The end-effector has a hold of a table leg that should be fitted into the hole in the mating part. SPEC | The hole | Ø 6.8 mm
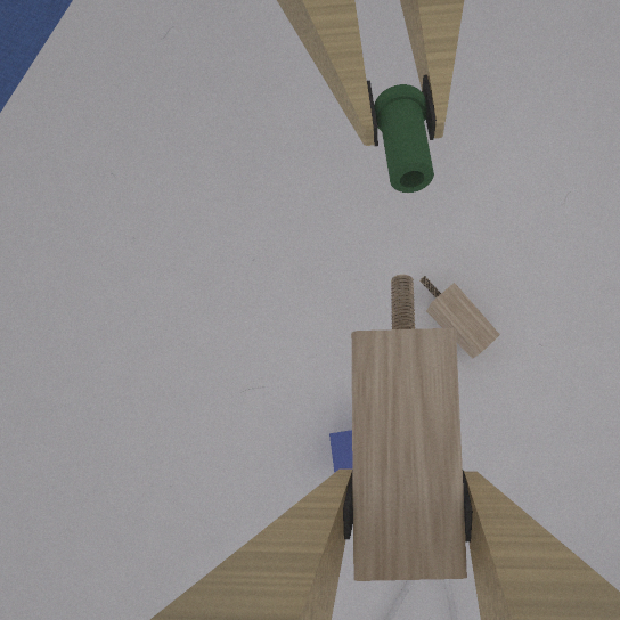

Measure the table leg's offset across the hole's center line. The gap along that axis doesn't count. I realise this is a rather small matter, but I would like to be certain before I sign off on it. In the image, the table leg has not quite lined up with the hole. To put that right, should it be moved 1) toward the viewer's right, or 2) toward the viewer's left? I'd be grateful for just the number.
1
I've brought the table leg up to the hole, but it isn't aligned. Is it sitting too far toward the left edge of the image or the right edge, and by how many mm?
The left edge, 7.0 mm
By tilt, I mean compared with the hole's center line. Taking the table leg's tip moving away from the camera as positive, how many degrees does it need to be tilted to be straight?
-6°
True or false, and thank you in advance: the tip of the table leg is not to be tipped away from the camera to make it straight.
True
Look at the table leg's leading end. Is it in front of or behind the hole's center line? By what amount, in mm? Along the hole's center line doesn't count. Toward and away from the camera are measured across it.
Behind, 0.7 mm
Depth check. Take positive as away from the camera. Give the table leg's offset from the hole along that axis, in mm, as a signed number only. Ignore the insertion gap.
+0.7
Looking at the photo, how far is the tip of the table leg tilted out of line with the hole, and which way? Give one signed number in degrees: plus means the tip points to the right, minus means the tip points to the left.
6°
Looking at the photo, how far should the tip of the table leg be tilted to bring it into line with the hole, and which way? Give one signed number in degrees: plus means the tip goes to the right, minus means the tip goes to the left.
-6°
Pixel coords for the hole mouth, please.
(412, 179)
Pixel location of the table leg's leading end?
(402, 279)
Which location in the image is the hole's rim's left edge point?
(399, 181)
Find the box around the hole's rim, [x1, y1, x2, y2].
[399, 170, 424, 187]
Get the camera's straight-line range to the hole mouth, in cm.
12.6 cm
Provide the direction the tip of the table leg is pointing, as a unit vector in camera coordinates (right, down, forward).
[-0.02, -0.95, 0.32]
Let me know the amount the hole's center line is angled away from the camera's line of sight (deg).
54°
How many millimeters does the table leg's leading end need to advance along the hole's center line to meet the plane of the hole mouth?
28.0 mm
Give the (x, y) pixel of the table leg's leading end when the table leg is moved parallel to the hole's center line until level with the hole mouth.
(387, 186)
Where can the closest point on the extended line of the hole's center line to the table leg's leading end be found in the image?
(428, 273)
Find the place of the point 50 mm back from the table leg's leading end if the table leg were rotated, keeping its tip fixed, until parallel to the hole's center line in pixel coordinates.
(433, 476)
